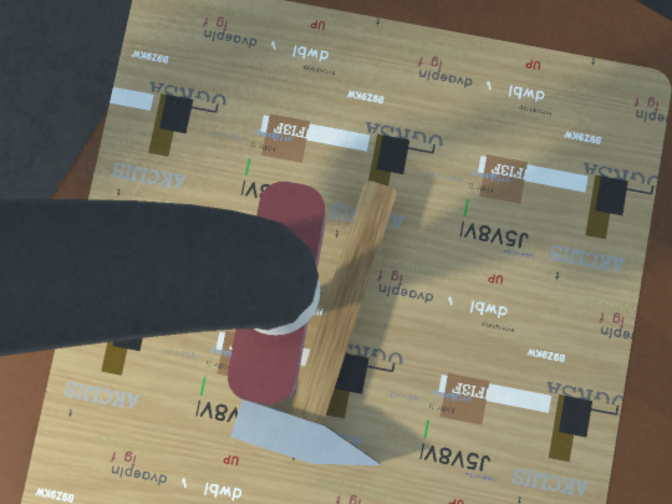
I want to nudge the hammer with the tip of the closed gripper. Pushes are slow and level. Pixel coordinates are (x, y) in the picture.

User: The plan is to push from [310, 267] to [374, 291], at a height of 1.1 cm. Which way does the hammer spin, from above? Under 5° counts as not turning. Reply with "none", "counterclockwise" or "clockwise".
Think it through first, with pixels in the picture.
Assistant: In the picture, it goes mostly right.
The center of mass is at [300, 422].
The push's line passes above the center of mass.
Pushing right, above the center of mass, turns it clockwise.
Answer: clockwise
